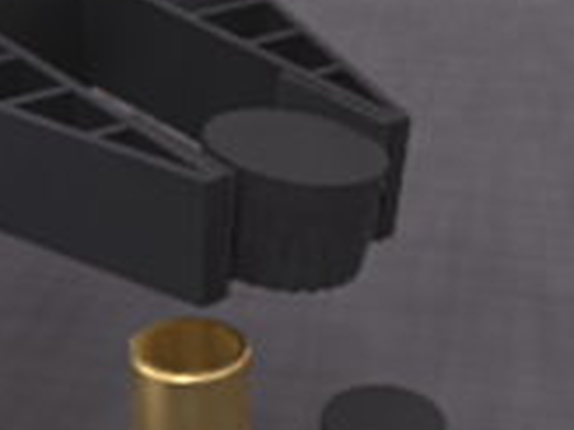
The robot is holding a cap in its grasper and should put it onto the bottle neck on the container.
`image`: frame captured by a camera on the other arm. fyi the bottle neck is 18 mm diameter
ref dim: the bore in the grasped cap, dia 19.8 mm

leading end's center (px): [274, 248]
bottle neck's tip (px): [188, 346]
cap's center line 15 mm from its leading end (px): [295, 145]
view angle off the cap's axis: 64 deg
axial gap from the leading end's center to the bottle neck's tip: 14.8 mm
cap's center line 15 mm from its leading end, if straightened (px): [278, 143]
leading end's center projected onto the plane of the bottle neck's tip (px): [271, 339]
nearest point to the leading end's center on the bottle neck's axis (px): [186, 255]

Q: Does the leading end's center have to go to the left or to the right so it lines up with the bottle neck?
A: left

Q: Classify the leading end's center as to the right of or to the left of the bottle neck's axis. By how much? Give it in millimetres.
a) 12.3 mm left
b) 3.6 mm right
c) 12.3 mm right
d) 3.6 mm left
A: c

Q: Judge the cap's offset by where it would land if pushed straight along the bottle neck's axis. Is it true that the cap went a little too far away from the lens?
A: Yes
